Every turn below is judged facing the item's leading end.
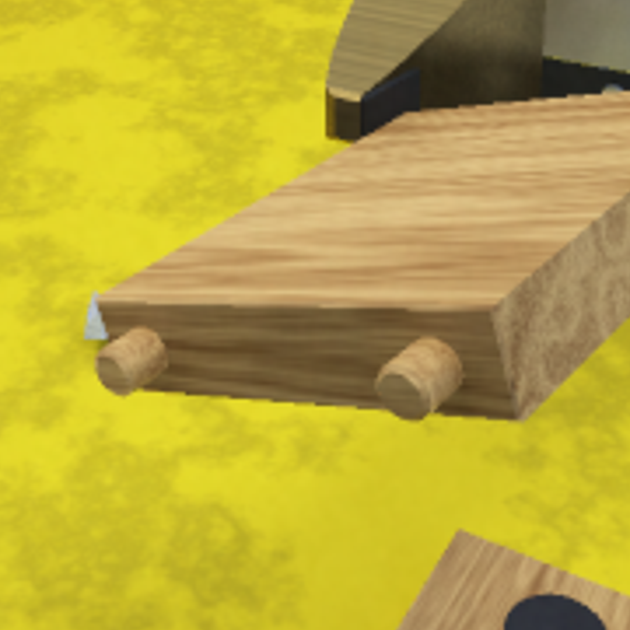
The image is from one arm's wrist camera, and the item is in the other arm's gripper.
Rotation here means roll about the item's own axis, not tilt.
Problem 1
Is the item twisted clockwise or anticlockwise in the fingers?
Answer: anticlockwise
